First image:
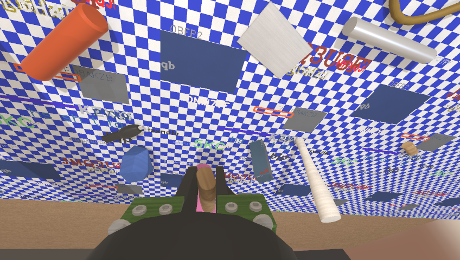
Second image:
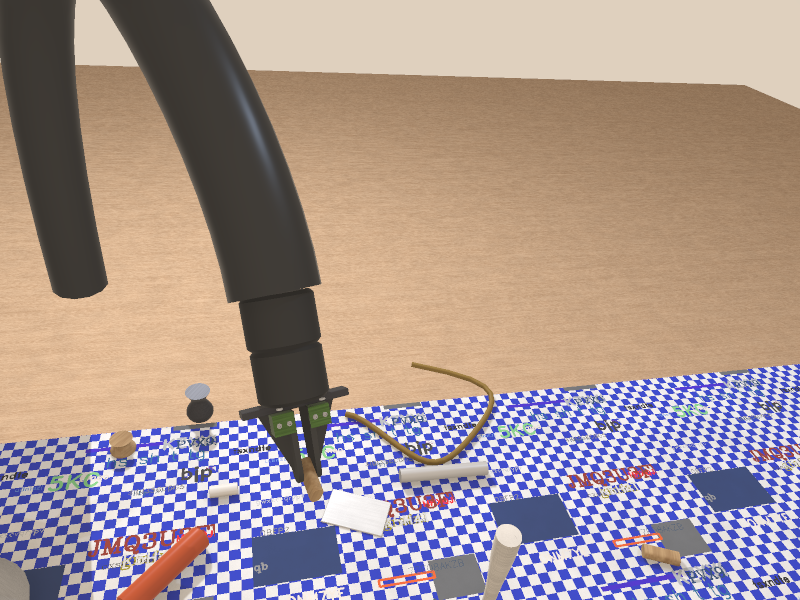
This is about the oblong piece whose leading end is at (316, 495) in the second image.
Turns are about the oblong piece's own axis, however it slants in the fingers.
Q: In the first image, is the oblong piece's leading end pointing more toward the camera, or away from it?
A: Away
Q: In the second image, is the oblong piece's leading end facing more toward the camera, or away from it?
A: Toward
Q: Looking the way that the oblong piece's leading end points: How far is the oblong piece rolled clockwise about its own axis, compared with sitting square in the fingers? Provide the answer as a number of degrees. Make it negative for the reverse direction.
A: -20
